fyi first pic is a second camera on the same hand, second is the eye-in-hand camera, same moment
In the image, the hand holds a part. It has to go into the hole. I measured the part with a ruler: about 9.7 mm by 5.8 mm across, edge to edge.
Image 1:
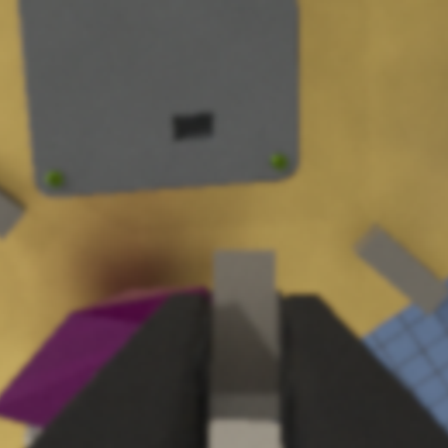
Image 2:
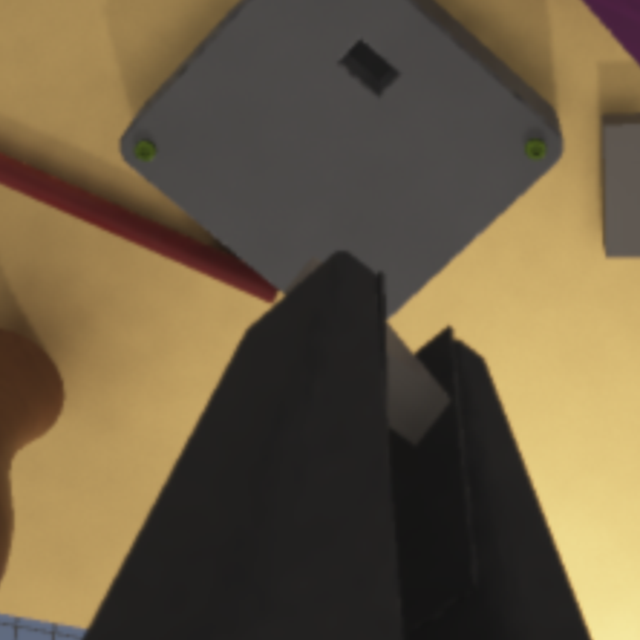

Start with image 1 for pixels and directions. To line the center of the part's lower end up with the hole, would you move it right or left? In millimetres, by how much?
0.0 mm
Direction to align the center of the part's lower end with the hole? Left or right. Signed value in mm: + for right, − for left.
0.0
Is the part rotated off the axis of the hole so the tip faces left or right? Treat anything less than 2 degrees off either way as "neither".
Right
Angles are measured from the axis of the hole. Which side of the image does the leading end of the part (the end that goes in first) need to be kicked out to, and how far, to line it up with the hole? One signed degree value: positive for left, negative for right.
14°
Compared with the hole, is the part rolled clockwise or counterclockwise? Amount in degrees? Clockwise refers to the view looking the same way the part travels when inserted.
0 degrees
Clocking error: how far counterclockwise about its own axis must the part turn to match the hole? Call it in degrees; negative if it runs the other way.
0
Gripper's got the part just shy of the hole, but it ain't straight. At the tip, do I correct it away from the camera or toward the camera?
Away
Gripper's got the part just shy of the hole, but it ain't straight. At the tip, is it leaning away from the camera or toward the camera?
Toward
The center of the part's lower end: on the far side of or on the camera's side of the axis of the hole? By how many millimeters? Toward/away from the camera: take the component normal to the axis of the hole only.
0.0 mm
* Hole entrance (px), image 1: (194, 127)
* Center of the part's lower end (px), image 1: (244, 263)
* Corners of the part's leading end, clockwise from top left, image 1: (214, 250), (275, 250), (274, 276), (215, 276)
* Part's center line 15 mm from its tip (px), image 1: (244, 332)
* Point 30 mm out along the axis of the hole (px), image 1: (207, 163)
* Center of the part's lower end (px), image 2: (326, 296)
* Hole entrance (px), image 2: (369, 67)
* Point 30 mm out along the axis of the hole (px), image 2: (358, 127)
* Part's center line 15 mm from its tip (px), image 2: (360, 342)
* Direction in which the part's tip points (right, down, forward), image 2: [-0.28, -0.13, 0.95]
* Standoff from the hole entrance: 85.4 mm
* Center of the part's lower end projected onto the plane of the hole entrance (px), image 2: (369, 67)
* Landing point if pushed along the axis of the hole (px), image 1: (194, 127)
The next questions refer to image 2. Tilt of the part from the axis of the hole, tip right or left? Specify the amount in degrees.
18 degrees left
